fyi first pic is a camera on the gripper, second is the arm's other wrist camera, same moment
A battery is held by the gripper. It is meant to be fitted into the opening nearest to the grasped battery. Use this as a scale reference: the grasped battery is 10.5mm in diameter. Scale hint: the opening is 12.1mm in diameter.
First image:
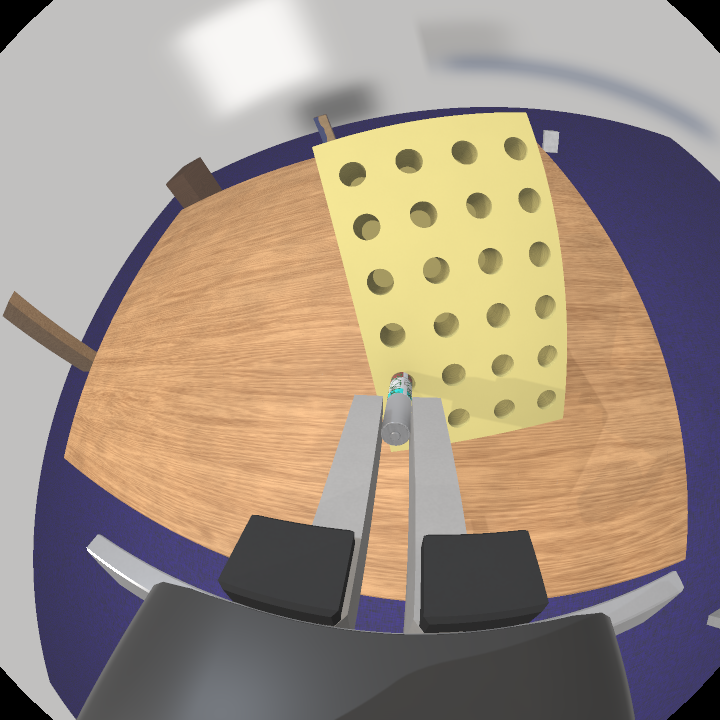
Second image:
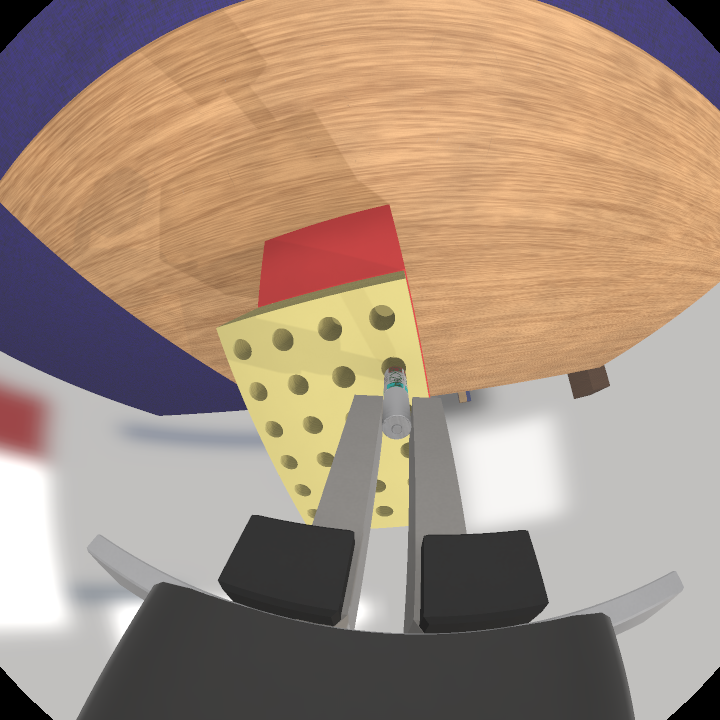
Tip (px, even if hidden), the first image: (401, 381)
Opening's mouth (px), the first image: (403, 384)
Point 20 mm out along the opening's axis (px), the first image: (403, 404)
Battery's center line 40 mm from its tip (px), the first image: (396, 428)
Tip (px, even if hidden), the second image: (395, 376)
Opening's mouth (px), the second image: (393, 368)
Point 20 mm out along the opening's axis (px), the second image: (392, 386)
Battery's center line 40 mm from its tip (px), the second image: (396, 421)
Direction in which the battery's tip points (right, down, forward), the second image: [0.09, -0.36, 0.93]
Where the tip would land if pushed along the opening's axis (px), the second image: (395, 373)
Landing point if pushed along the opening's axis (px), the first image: (401, 379)
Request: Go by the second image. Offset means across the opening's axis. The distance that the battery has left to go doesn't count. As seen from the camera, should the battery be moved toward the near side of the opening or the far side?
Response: near
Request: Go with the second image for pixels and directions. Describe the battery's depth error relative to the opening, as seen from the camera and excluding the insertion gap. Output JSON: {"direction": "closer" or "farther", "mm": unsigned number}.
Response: {"direction": "farther", "mm": 3}
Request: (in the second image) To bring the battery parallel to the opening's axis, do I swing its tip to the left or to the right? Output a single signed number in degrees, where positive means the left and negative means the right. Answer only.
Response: -2
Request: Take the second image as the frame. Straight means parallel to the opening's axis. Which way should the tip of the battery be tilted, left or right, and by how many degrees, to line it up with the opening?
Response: Right, 2 degrees
